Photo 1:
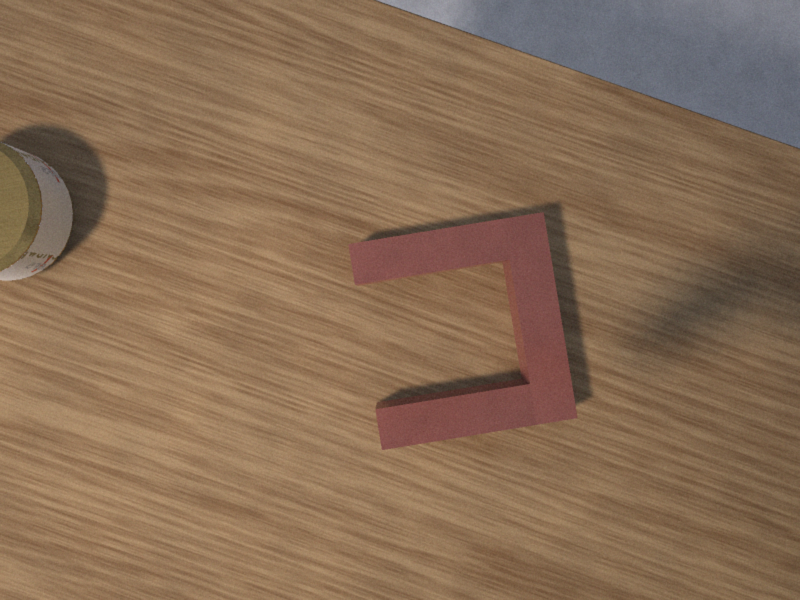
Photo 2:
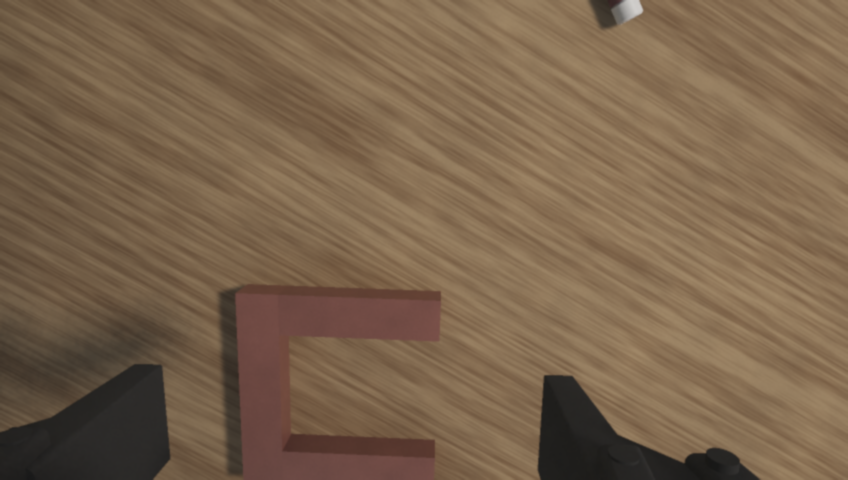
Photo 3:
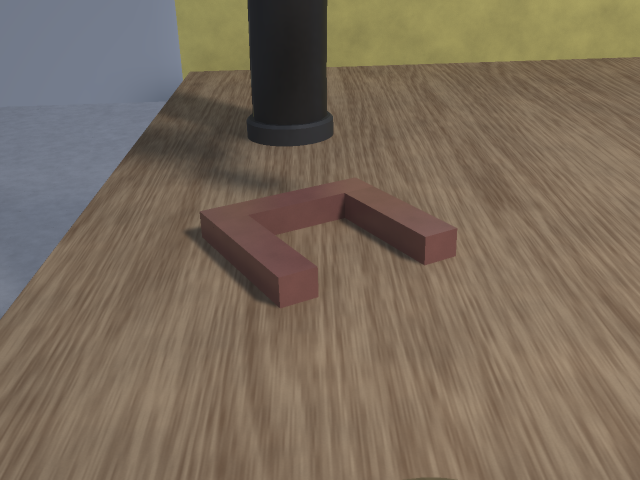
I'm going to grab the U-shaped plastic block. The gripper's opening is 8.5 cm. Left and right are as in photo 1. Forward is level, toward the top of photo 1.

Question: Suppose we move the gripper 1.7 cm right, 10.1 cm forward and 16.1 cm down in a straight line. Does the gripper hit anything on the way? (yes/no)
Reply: no
